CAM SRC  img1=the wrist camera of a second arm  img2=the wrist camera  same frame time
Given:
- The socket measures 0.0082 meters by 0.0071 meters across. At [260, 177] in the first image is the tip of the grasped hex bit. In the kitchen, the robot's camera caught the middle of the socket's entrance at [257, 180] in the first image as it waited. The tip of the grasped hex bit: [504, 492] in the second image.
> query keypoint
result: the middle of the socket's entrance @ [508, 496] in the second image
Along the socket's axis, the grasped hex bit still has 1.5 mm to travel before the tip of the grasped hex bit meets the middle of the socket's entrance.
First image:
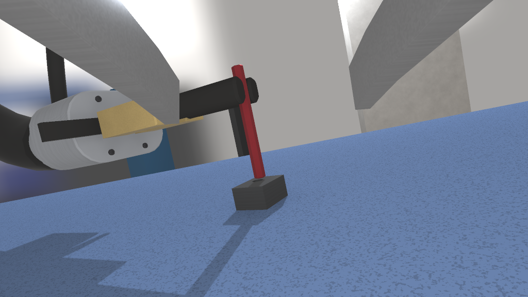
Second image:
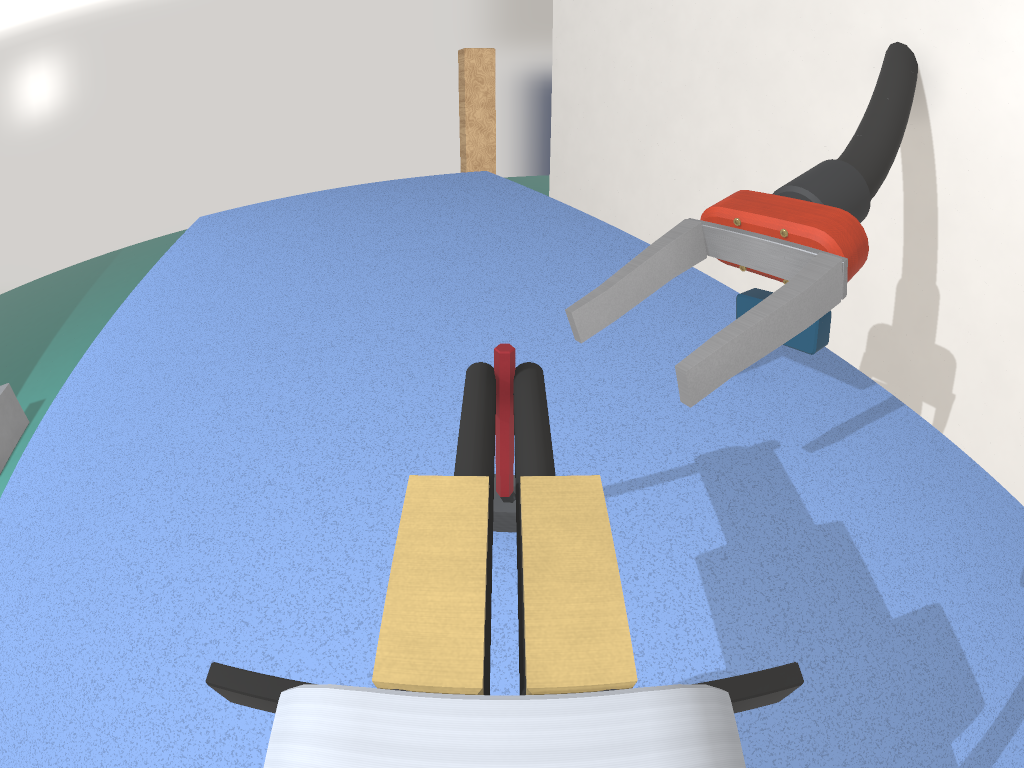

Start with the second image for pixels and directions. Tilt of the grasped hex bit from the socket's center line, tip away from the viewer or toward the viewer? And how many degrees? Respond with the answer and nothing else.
0 degrees
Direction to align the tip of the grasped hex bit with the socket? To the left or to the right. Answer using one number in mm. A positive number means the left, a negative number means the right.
-1.8
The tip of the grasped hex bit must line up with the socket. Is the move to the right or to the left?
Right
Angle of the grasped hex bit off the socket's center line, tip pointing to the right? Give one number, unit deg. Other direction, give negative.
0
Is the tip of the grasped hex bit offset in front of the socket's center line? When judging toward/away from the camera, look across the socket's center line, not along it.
No
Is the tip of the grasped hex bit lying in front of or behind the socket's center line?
Behind
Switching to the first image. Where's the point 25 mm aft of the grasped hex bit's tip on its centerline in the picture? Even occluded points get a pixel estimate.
[252, 141]
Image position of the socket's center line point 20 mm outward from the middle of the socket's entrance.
[251, 151]
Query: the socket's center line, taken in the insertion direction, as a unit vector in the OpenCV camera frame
[0.20, 0.98, 0.08]
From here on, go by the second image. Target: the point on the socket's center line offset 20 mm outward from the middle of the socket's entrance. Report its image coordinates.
[508, 465]
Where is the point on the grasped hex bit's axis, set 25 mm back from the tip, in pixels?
[504, 452]
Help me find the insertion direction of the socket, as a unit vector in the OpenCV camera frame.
[0.00, 0.82, 0.57]
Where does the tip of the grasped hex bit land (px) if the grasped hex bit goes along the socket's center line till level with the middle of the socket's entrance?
[504, 494]
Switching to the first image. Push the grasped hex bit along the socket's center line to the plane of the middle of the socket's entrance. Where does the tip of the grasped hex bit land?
[260, 179]
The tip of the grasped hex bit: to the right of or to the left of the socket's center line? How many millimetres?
2.2 mm right
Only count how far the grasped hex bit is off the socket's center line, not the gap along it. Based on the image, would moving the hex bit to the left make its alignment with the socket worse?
No
